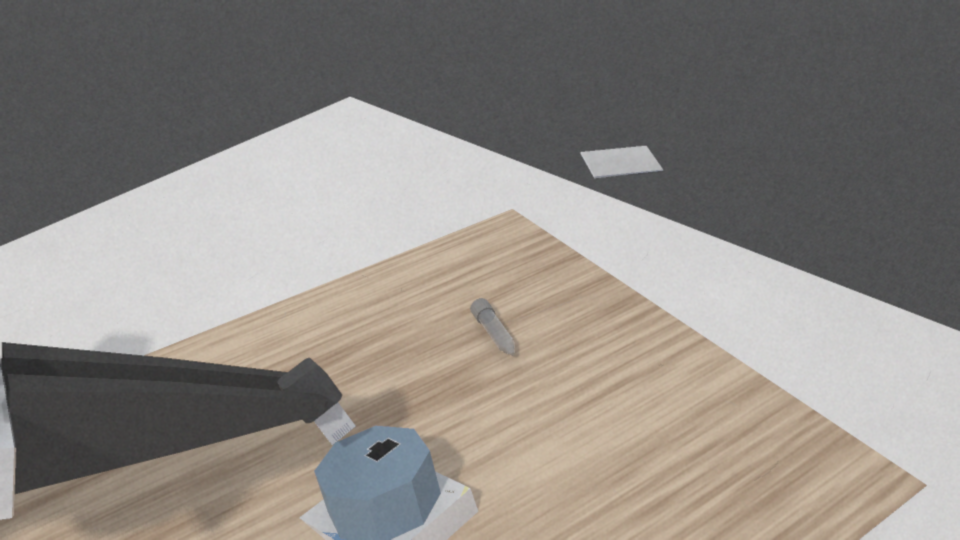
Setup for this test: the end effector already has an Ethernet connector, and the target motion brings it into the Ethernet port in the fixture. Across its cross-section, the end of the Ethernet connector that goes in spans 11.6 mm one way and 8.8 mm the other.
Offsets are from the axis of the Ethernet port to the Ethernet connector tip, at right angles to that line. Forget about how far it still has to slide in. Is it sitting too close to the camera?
No
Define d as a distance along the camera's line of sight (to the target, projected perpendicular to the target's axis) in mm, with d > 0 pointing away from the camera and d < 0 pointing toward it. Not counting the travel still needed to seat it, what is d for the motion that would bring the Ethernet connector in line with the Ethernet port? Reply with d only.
-7.8
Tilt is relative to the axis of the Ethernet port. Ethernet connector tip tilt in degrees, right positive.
17
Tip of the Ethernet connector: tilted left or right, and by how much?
Right by 17°
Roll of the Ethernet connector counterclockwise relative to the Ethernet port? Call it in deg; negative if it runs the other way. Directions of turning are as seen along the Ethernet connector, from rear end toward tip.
-17
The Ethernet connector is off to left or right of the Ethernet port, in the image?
Left
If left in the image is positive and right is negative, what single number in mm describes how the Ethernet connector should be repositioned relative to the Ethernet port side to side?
-13.6 mm
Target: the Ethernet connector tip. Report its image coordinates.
(341, 432)
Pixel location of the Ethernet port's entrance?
(382, 449)
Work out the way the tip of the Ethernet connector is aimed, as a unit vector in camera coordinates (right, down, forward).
[0.46, 0.78, 0.42]
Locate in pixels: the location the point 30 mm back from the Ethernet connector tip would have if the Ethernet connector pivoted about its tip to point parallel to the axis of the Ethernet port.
(322, 370)
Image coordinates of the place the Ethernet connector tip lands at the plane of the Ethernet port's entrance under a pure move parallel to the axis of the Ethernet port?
(346, 449)
